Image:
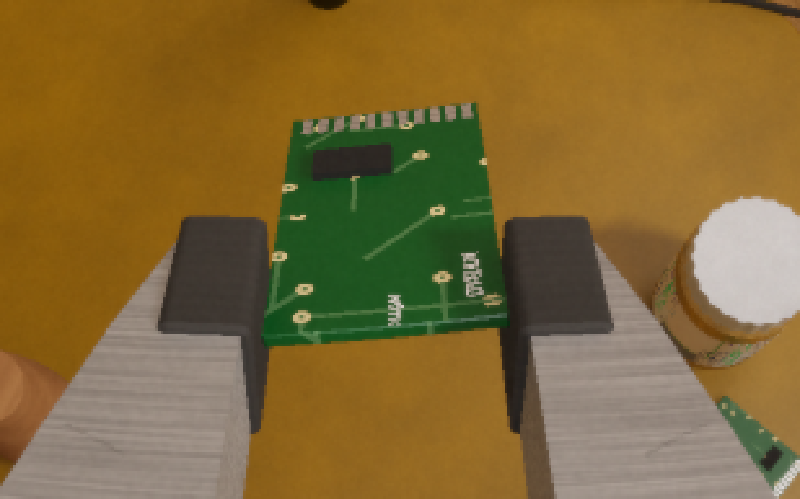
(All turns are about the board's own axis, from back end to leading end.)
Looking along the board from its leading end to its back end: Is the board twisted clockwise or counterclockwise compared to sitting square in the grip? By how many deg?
7° clockwise
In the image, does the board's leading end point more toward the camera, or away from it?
away
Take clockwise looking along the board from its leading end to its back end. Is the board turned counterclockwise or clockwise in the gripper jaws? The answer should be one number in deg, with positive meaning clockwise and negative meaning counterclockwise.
+7
